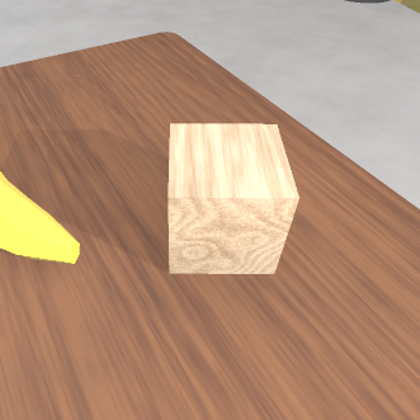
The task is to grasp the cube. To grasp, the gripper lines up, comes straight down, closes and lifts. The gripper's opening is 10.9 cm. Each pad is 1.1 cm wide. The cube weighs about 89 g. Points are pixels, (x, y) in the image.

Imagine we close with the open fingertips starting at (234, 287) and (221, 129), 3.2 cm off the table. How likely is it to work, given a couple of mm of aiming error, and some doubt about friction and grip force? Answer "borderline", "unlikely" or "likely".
likely
